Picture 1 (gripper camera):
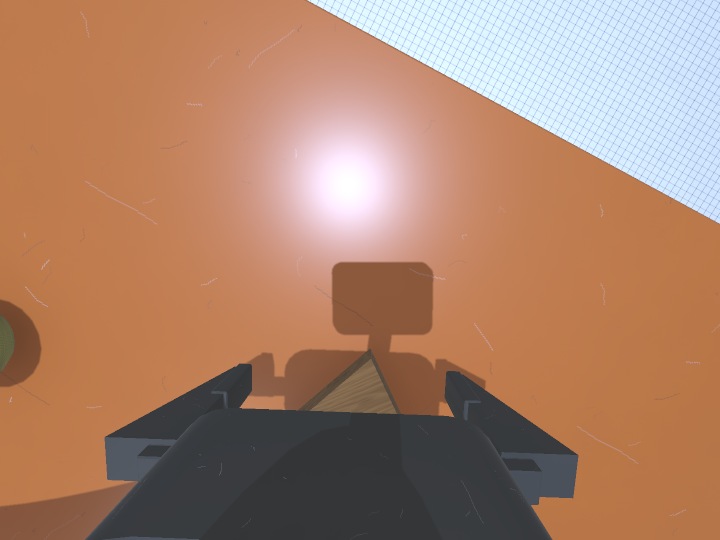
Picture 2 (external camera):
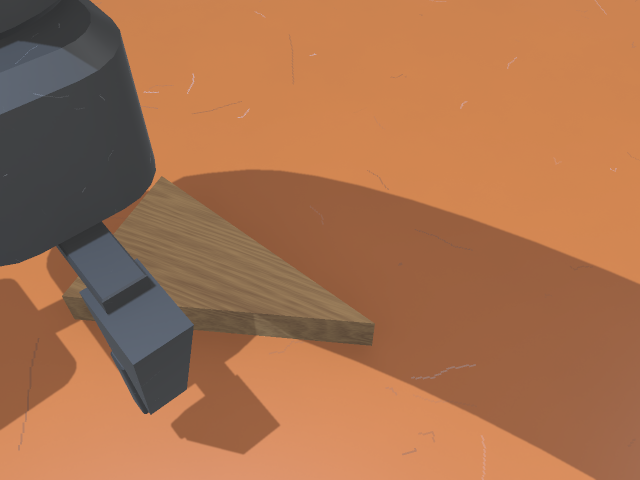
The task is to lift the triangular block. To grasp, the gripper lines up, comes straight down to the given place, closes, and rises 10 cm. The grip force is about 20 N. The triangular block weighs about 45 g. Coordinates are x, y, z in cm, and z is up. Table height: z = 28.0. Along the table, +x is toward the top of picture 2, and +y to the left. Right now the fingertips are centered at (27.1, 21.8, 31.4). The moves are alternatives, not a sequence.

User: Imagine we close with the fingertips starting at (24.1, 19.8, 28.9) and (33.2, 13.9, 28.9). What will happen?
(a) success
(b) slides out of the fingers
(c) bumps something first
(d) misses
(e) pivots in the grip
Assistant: a

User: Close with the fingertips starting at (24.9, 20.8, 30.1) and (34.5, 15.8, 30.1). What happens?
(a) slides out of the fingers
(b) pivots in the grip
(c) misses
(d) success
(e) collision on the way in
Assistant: c

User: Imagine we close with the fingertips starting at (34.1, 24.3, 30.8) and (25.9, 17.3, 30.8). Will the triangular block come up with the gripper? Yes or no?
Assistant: No
